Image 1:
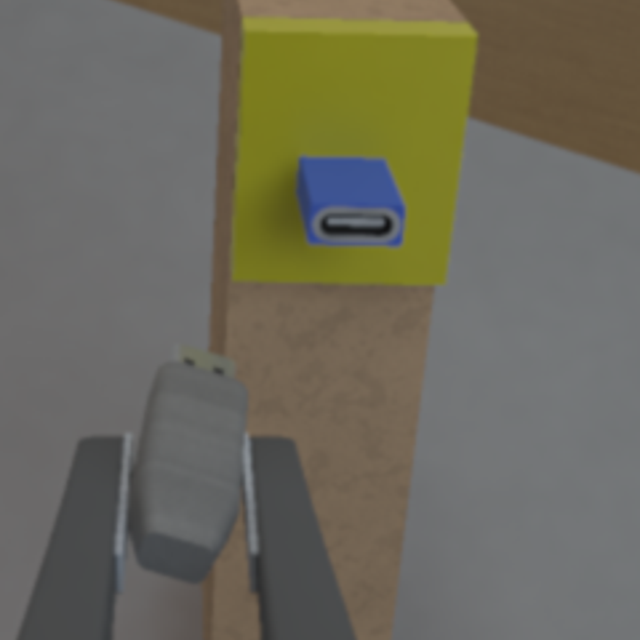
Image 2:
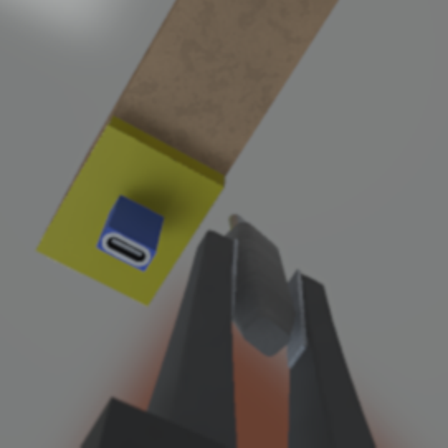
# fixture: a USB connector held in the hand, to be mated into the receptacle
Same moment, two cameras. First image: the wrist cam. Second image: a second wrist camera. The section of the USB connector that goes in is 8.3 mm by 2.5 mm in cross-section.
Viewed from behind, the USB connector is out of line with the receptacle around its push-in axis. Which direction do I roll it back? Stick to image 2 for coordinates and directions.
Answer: Counterclockwise

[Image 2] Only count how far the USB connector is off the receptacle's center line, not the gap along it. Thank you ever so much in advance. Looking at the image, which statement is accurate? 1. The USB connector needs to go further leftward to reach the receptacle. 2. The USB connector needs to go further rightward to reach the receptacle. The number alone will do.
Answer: 1

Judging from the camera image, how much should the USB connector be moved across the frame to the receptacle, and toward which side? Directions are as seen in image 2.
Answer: 23 mm toward the left

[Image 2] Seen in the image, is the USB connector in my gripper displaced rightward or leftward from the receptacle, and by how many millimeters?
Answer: Rightward, 23 mm

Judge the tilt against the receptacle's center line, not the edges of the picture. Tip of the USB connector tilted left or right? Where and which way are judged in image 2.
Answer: Left

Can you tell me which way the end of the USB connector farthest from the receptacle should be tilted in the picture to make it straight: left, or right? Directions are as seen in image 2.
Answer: Left

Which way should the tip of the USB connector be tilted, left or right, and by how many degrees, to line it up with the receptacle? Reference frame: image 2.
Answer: Right, 7 degrees

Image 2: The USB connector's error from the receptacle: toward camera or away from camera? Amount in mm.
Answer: Toward camera, 10 mm.

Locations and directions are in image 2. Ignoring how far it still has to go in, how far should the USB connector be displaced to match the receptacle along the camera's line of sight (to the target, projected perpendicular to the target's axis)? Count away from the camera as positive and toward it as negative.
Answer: +10 mm

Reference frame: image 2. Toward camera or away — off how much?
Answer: 10 mm toward the camera.

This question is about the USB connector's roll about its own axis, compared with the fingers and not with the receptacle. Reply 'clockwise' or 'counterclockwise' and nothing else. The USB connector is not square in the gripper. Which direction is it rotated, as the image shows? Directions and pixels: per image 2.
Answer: clockwise
